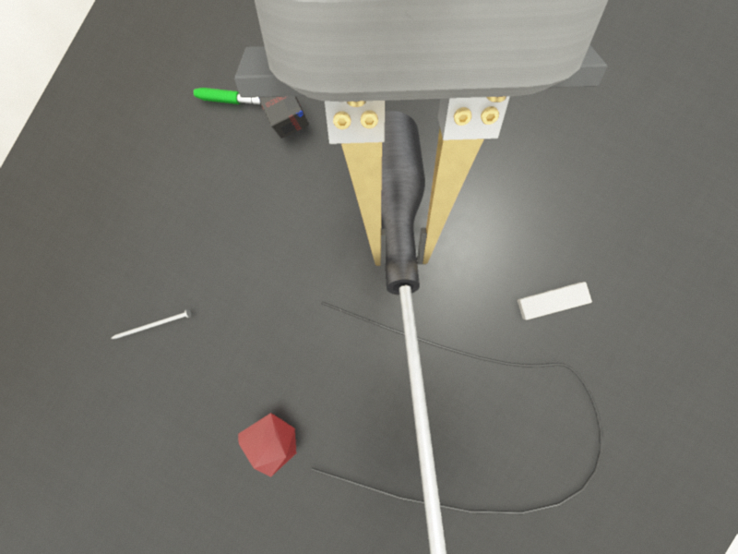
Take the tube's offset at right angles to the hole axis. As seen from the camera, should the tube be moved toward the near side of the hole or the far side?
far
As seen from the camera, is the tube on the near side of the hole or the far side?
near
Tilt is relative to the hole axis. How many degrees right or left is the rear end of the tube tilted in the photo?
2° right.
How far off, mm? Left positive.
-0.8 mm
